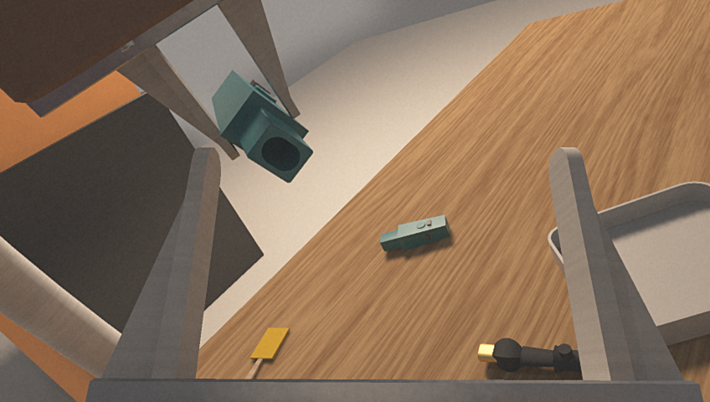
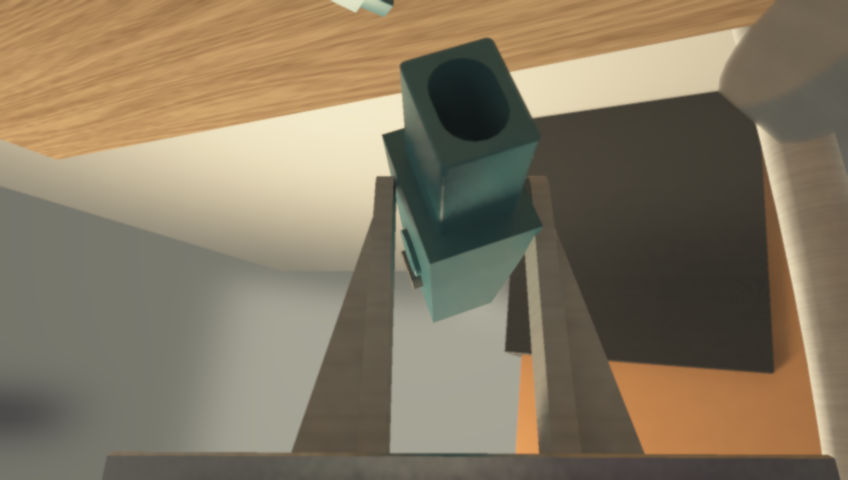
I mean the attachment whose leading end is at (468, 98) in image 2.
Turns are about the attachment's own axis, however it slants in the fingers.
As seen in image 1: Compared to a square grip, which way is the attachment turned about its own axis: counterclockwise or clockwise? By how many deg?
counterclockwise, 20°

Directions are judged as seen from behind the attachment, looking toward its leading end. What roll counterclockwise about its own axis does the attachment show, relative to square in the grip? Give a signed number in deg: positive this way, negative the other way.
-20

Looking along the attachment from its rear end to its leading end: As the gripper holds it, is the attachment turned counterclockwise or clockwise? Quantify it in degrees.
clockwise, 20°
